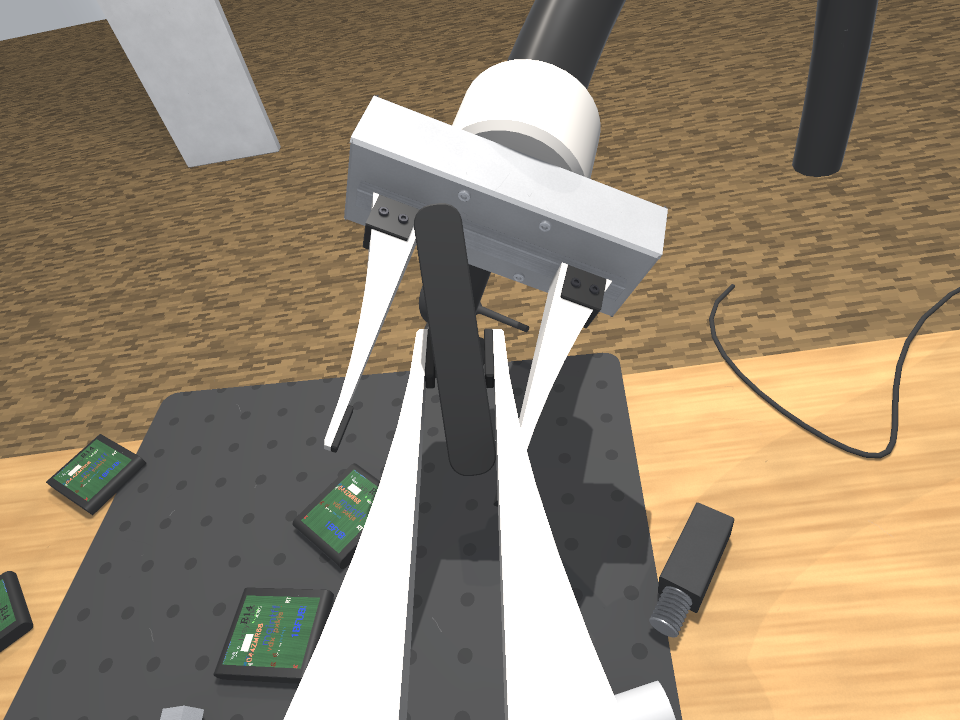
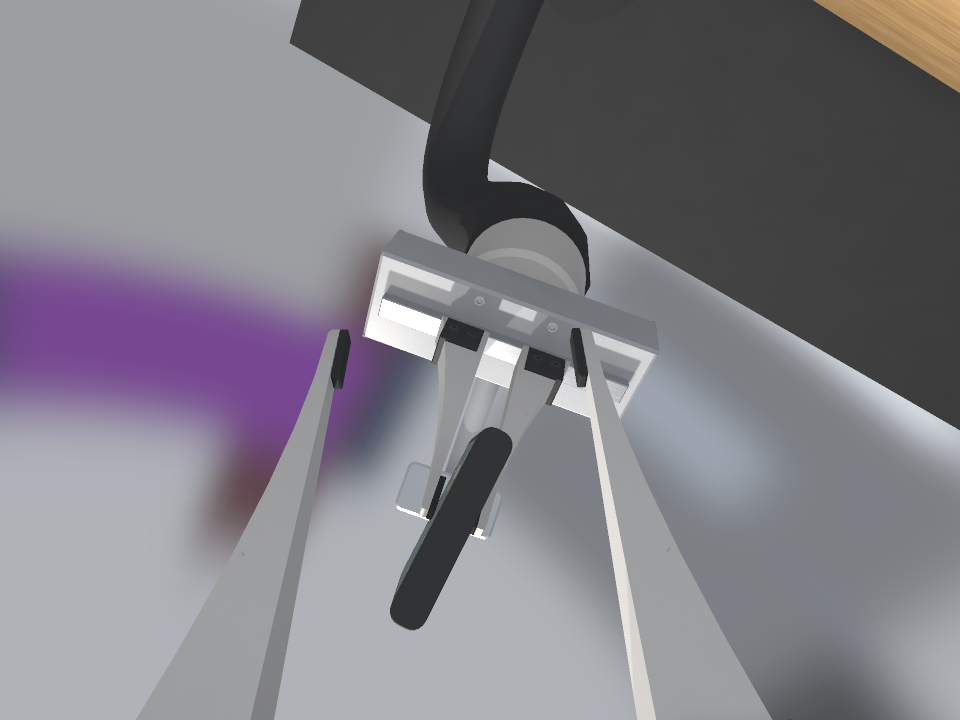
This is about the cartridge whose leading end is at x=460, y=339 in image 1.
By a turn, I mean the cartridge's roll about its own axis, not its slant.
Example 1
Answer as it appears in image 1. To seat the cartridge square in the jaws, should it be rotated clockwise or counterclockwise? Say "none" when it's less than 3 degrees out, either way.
Clockwise
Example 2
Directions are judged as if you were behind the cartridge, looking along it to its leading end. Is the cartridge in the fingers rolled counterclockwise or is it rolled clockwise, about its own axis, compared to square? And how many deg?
8 degrees counterclockwise
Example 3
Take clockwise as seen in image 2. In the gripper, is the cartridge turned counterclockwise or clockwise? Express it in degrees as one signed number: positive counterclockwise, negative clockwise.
-8
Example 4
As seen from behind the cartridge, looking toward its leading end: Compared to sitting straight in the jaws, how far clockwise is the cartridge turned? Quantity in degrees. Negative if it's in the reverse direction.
-8
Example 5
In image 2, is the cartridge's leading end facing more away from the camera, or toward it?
Toward
